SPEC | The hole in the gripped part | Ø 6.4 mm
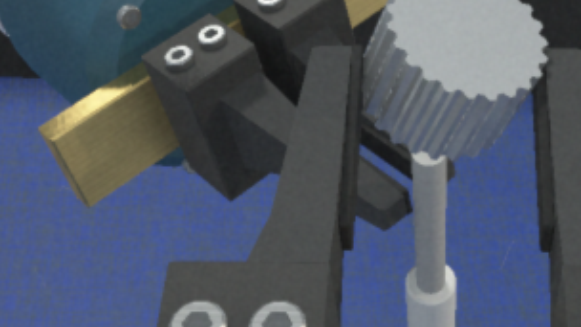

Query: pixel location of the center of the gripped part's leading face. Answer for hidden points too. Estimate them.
[434, 93]
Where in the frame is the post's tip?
[428, 151]
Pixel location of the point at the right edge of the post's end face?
[446, 151]
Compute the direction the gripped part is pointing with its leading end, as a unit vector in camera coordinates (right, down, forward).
[-0.33, 0.54, 0.77]
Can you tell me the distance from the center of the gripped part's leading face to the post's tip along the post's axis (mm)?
33 mm
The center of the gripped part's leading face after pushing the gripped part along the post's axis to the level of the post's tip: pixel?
[434, 214]
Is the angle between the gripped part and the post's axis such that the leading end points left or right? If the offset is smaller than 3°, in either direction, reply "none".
Left
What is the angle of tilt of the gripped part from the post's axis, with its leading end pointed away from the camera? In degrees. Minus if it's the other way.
2
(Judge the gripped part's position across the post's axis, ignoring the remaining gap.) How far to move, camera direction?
13 mm away from the camera.
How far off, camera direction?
13 mm too close to the camera.
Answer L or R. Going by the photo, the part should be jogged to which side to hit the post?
L
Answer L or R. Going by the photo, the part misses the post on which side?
R
